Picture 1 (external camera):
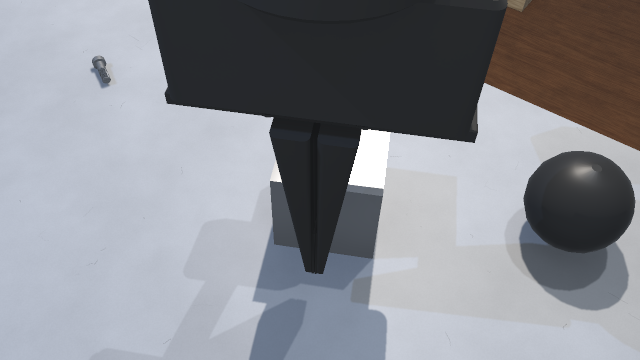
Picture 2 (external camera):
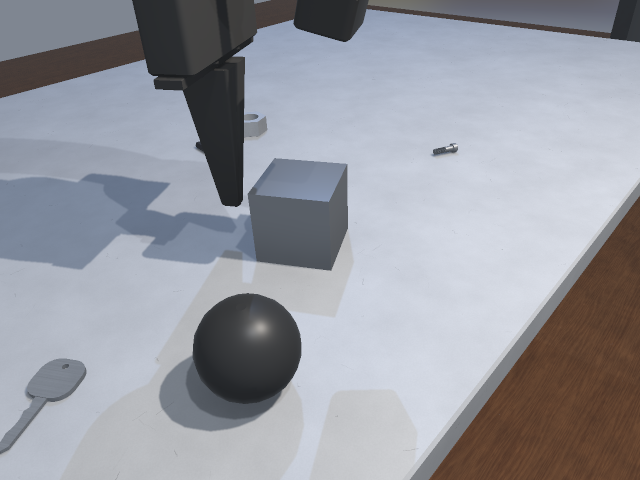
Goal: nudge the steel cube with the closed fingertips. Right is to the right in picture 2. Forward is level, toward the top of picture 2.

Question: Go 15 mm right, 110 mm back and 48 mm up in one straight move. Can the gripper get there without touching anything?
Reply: Yes.
